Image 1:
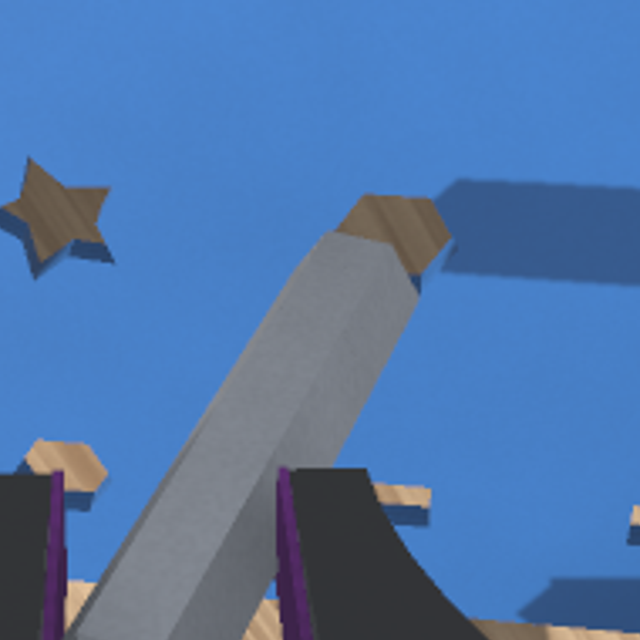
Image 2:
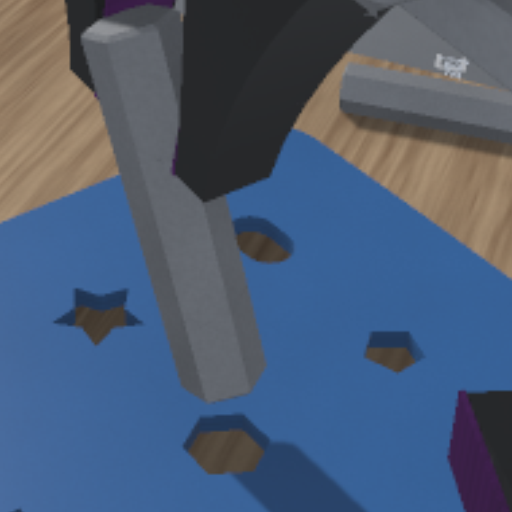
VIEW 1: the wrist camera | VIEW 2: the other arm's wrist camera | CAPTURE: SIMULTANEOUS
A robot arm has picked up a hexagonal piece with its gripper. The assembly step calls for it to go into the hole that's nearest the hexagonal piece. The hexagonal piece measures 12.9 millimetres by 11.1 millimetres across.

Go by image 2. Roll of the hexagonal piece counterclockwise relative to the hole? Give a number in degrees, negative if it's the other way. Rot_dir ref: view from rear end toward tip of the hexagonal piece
1
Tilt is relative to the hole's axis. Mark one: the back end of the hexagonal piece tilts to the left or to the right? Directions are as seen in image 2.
left
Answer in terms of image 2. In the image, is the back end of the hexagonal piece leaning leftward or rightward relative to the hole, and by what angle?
Leftward, 14°
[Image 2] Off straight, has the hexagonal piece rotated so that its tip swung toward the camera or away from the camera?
Toward the camera
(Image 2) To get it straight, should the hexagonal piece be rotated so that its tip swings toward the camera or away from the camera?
Away from the camera
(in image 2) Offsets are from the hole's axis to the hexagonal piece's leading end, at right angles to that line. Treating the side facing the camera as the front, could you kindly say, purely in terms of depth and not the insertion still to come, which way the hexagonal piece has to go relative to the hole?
Toward the front
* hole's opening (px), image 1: (392, 244)
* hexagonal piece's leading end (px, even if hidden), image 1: (359, 279)
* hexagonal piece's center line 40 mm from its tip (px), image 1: (198, 556)
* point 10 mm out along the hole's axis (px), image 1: (391, 297)
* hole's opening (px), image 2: (226, 443)
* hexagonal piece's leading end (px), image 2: (225, 380)
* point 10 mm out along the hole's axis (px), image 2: (229, 398)
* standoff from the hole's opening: 9.9 mm
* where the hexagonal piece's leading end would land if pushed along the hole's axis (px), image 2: (222, 425)
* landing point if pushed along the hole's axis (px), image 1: (361, 227)
